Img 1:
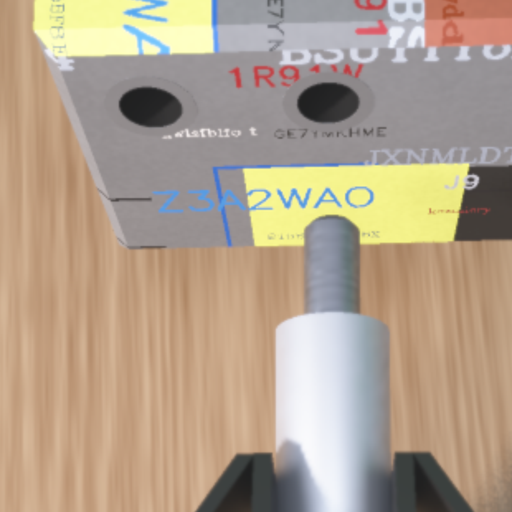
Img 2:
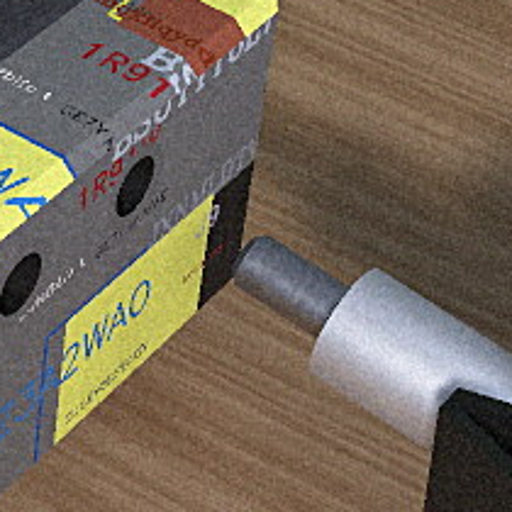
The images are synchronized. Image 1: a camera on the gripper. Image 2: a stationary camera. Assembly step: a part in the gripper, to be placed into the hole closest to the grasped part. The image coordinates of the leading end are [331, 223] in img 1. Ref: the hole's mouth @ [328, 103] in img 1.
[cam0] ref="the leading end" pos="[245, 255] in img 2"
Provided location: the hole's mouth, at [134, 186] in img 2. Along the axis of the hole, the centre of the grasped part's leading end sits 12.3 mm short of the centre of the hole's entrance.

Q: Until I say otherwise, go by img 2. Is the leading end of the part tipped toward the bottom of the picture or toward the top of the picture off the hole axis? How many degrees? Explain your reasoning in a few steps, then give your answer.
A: Leading end at [245, 255]
20 mm back along its center line: [429, 376]
If it were straight, that would be at [437, 356]
The difference has a component of 20.4 px toward the bottom of the picture
At about 11.46 px/mm, that's 20.4 / 11.46 = 1.8 mm
Its back end leans asin(1.8 / 20) = 5° that way, so its leading end points toward the top of the picture
=> 5° up
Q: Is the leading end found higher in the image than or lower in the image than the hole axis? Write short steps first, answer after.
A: Leading end at [245, 255], hole at [134, 186]
Gap along the axis ≈ 12.3 mm
Pushed straight in, it lands at [133, 197]
Its miss has a component of 10.0 px toward the bottom of the picture
Scale that way ≈ 10.83 px/mm
Offset = 10.0 / 10.83 = 0.9 mm
=> lower
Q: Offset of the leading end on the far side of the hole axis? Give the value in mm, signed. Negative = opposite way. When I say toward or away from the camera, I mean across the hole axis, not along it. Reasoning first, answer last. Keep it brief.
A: Img 2: leading end at [245, 255], hole at [134, 186]
Img 1: leading end at [331, 223], hole at [328, 103]
Let g be the gap along the axis, d the offset away from img 2's camera, and s the offset downward in img 2
s ≈ 0.9 mm
In img 2 it looks 11.7 mm out along the axis: 0.92 g + 0.39 d = 11.7
In img 1 it looks 0.0 mm across the axis (right is positive): 0.71 d - 0.7 s = 0.0
Solving: g = 12.3 mm, d = 0.9 mm
=> 0.9
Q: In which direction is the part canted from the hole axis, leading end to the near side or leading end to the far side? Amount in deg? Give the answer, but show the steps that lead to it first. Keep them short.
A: If it were straight, the part would be seen about 70° from end-on
It's seen about 74° from end-on
Its back end leans 74 - 70 = 4° to the far side, so its leading end points to the near side
=> 4° to the near side
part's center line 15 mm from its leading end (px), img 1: [332, 372]
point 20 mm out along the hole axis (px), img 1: [333, 288]
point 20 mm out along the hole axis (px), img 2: [318, 282]
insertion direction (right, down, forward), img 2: [-0.80, -0.41, 0.43]
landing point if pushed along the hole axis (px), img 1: [328, 111]
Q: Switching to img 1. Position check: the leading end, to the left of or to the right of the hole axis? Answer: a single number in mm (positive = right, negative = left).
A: 0.0
